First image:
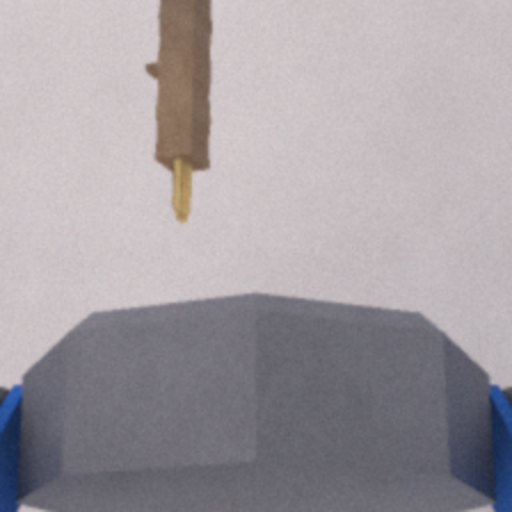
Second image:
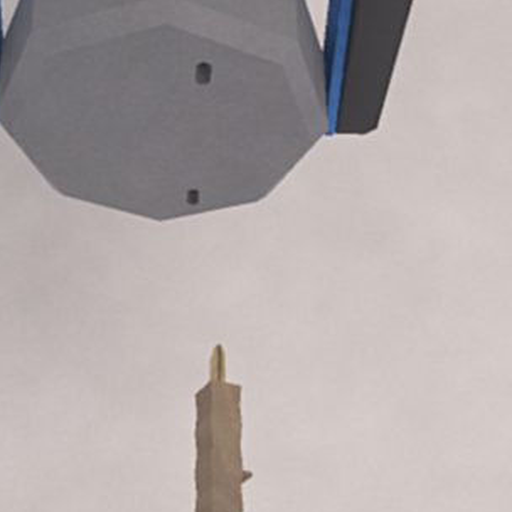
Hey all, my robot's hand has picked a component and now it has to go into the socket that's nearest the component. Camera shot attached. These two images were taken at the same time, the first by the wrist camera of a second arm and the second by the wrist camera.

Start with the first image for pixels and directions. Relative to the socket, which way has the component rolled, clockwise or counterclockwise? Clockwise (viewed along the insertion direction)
clockwise
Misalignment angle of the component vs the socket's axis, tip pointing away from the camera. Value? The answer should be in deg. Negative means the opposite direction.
+2
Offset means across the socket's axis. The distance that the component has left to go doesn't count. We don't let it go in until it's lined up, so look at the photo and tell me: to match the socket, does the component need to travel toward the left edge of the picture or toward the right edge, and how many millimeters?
Toward the right edge, 4.1 mm
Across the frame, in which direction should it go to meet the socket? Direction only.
right
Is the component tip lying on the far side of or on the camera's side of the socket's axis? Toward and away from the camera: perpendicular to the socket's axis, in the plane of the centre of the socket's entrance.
far side
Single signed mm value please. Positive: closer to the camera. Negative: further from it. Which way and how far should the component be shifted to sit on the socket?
7.6
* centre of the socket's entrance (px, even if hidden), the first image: [211, 385]
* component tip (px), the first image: [181, 221]
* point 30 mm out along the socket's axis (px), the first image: [214, 151]
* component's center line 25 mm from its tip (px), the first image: [185, 46]
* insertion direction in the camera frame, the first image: [0.00, 0.94, -0.35]
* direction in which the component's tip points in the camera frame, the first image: [0.00, 0.95, -0.31]
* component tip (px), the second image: [217, 346]
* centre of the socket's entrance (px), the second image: [193, 197]
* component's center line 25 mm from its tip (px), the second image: [218, 490]
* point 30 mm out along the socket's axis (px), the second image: [192, 362]
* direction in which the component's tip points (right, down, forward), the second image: [0.00, -0.92, 0.39]
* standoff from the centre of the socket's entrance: 23.4 mm
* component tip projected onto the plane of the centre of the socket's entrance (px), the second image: [216, 223]
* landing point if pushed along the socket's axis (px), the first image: [177, 398]
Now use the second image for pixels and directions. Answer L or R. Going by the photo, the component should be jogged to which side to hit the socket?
L
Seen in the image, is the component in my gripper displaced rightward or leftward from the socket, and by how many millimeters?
Rightward, 3.9 mm
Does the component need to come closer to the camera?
Yes.
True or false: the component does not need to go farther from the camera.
True
